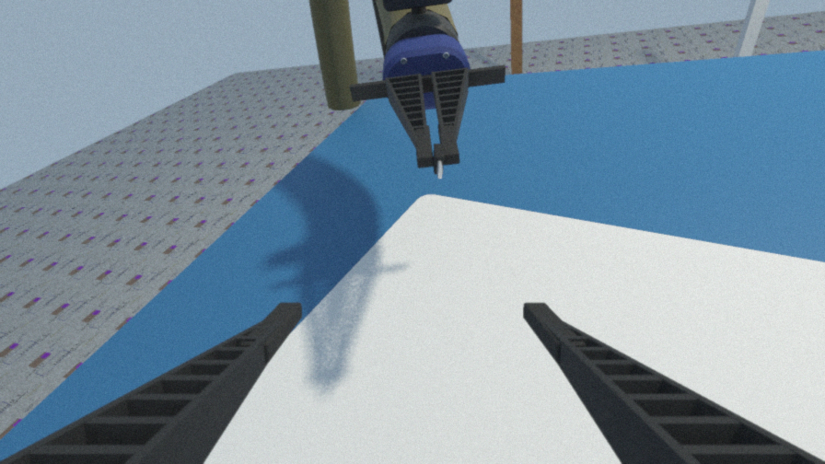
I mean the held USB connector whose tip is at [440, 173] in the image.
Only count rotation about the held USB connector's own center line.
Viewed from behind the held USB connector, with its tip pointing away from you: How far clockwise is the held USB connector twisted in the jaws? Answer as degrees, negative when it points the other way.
-8
